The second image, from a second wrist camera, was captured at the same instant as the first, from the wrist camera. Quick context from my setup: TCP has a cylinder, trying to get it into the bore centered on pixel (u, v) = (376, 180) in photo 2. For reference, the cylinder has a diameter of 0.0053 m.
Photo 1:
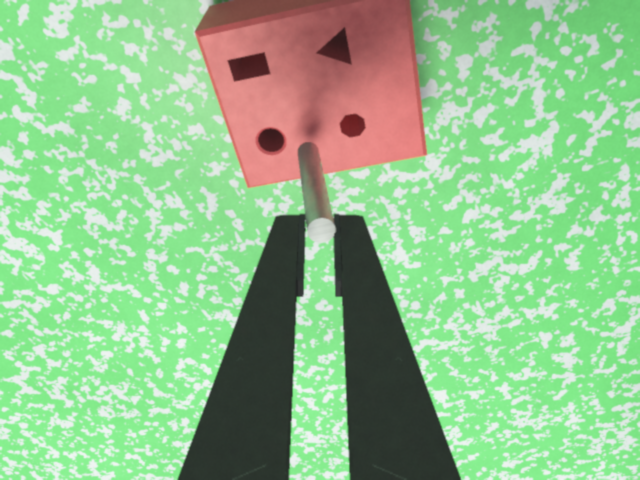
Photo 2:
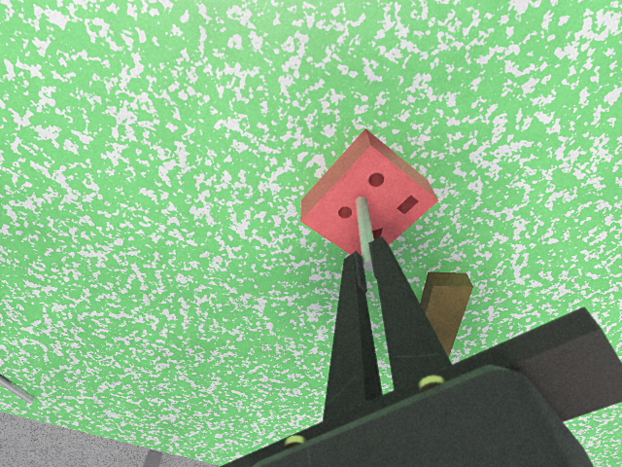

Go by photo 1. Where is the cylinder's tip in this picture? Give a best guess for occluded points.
(308, 152)

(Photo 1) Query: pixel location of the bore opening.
(271, 141)

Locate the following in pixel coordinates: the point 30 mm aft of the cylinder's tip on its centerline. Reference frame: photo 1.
(317, 209)

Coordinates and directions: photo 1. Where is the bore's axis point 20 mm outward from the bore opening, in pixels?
(264, 182)

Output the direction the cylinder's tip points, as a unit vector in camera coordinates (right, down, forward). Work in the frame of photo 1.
[-0.08, -0.51, 0.86]

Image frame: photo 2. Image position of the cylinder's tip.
(361, 201)

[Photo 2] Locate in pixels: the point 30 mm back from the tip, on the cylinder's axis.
(368, 249)

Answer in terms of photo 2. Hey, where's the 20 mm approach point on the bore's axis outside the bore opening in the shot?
(383, 203)

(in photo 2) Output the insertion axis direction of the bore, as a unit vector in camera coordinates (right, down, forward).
[0.01, -0.56, 0.83]

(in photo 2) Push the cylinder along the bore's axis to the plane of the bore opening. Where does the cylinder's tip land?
(359, 193)

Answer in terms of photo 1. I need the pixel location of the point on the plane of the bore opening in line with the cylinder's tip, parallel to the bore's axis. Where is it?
(308, 139)

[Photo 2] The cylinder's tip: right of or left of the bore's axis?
left

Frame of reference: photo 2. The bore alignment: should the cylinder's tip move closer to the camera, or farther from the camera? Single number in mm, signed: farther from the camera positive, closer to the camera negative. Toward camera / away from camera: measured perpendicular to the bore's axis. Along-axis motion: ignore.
-4

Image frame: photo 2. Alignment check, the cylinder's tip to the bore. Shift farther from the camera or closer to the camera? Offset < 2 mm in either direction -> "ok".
closer

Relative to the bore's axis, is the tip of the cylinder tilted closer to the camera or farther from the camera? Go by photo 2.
closer

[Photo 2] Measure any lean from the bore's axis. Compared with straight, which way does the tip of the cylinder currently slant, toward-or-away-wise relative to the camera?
Toward the camera

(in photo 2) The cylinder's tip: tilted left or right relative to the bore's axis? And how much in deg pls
right, 2°

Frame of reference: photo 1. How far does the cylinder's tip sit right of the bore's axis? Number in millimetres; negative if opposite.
9
